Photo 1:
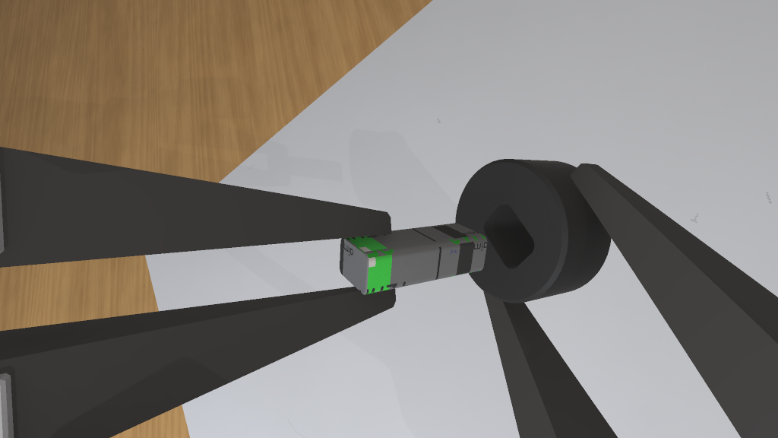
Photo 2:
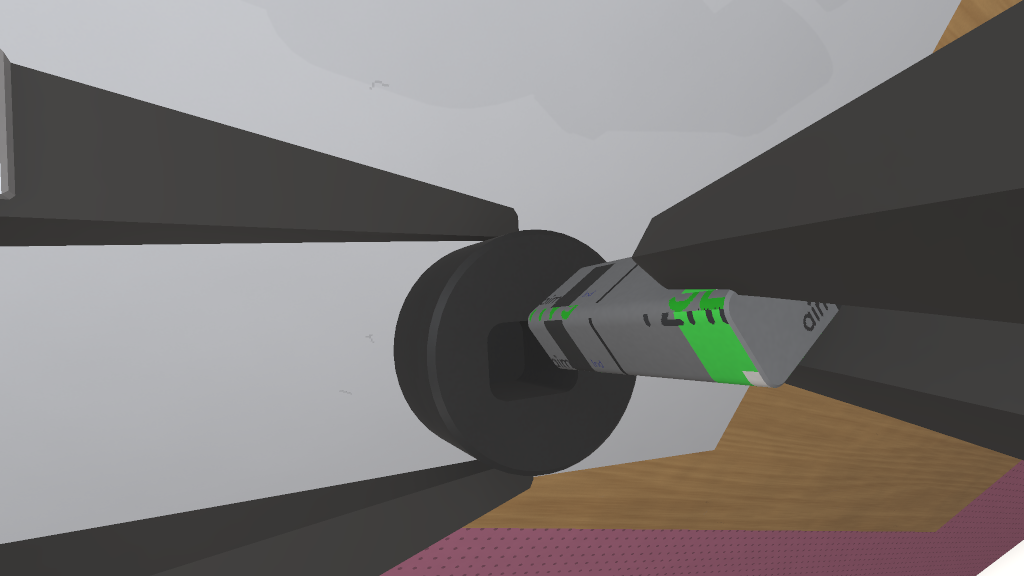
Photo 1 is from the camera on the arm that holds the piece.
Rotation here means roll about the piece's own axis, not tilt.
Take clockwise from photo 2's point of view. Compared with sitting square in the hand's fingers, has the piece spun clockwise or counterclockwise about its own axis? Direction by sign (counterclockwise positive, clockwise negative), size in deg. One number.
-19

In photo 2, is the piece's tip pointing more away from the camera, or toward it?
away
